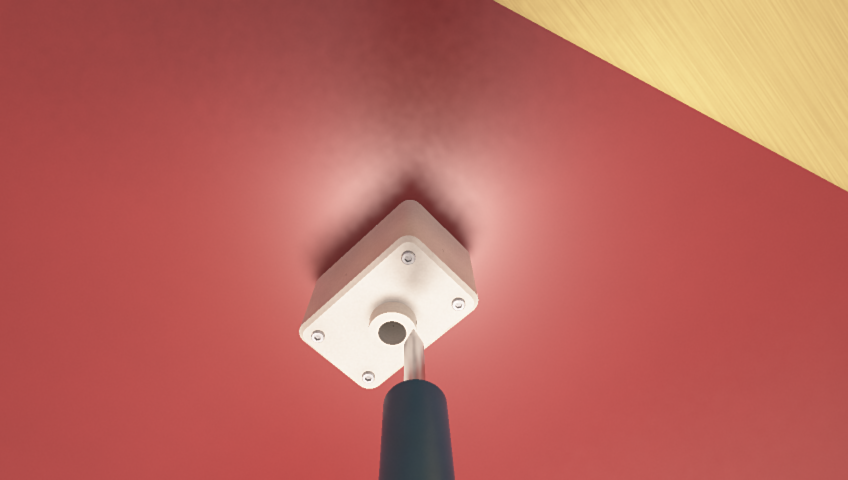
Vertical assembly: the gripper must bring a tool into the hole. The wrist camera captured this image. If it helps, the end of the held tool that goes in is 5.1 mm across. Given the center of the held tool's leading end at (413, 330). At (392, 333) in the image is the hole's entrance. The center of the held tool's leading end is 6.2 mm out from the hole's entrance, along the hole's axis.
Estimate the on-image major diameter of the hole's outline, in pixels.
28

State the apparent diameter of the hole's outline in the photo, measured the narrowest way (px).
24

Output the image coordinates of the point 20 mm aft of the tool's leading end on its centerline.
(414, 373)

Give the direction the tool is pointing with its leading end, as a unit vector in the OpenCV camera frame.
[-0.03, -0.37, 0.93]

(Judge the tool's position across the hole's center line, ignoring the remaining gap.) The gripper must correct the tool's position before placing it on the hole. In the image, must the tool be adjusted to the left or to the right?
To the left

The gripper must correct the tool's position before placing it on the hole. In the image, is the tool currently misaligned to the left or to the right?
To the right

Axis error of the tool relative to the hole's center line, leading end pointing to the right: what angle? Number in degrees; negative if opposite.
-1

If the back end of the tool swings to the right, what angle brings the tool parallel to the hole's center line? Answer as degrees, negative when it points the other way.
-1

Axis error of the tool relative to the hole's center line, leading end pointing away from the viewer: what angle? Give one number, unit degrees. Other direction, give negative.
3

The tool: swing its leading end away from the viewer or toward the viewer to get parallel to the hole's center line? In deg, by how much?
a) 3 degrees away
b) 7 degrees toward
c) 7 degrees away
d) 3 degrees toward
d

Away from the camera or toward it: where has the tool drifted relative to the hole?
Toward it

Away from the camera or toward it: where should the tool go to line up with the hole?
Away from it

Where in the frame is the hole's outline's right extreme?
(406, 333)

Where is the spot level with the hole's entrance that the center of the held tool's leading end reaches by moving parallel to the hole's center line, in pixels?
(413, 318)

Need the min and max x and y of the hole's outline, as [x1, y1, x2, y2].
[378, 321, 406, 344]

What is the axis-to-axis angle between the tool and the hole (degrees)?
3
